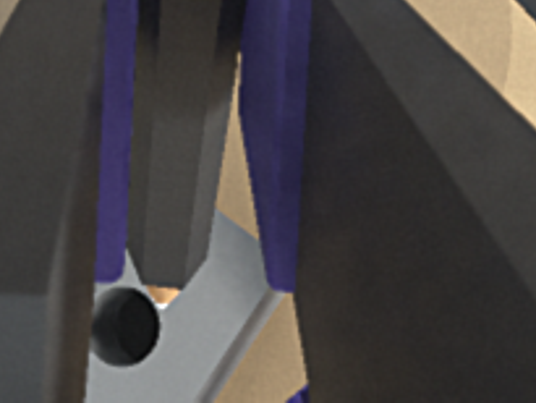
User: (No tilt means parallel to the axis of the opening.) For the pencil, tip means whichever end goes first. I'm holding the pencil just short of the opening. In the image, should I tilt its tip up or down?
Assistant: Up

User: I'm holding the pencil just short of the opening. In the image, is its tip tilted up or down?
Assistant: Down

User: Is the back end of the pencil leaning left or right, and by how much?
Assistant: Right, 8.4°

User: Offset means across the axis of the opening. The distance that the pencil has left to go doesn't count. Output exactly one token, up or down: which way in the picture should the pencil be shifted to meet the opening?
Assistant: down

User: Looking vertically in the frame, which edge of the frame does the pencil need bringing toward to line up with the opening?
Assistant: The bottom edge

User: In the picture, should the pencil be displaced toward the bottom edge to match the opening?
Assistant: Yes

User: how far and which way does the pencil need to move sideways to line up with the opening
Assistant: 6.5 mm left

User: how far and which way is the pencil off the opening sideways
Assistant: 6.5 mm right
